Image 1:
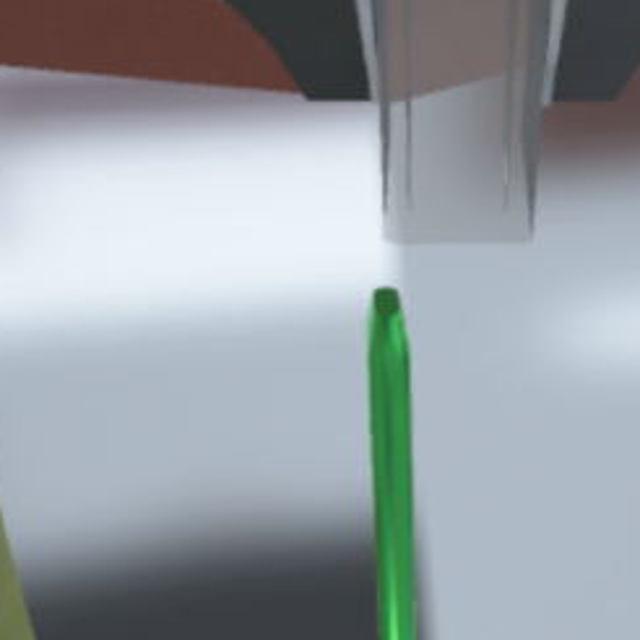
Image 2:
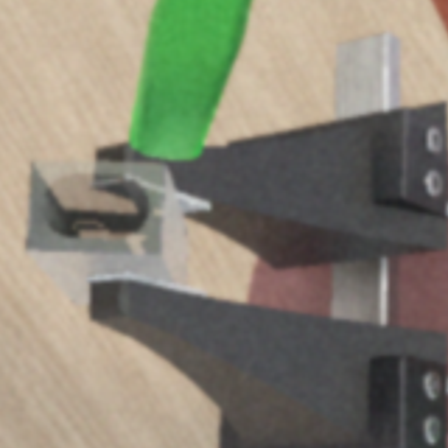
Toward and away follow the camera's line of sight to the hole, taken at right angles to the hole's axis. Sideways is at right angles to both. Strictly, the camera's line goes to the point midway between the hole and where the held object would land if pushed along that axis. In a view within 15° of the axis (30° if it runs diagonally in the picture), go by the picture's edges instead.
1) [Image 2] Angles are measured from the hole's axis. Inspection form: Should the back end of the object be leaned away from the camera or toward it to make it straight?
The back end should be leaned 5° away from the camera.
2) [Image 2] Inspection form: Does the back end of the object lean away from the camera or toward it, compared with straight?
The back end leans 5° toward the camera.
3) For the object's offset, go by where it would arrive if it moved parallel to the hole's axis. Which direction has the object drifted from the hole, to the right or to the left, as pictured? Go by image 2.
It has drifted to the right.
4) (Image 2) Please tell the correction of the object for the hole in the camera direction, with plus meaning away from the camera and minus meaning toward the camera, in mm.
-1.6 mm
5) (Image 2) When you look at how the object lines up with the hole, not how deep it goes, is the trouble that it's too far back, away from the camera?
Yes
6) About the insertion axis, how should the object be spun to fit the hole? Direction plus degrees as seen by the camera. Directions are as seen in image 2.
CCW 5°
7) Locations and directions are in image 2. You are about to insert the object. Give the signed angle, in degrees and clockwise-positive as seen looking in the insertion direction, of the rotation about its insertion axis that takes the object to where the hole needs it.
-5°
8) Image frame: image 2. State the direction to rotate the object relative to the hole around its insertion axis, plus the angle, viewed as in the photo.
counterclockwise, 5°
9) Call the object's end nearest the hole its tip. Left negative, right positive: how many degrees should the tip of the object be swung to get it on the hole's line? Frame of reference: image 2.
9°
